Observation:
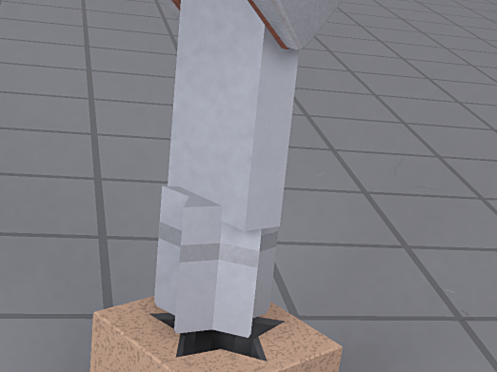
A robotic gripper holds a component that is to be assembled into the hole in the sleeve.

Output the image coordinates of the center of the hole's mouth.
(219, 328)

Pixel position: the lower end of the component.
(212, 316)

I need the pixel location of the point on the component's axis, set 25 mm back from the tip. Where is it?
(222, 205)

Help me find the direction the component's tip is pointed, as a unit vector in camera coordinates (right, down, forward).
[-0.13, 0.95, 0.29]

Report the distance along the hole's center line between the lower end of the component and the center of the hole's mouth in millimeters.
1.7 mm

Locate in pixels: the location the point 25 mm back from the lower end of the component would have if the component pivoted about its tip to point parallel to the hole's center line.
(224, 209)

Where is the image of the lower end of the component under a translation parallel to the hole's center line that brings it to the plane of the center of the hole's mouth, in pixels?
(211, 323)

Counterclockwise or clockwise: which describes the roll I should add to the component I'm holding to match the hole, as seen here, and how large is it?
Counterclockwise, 2°.

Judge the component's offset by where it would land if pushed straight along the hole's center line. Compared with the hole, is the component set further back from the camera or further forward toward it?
Further back

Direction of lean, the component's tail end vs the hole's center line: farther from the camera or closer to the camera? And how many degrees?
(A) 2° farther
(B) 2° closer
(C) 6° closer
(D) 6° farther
D

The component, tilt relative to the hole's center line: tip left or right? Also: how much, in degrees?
1° right

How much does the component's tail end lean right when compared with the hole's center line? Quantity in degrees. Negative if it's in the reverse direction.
-1
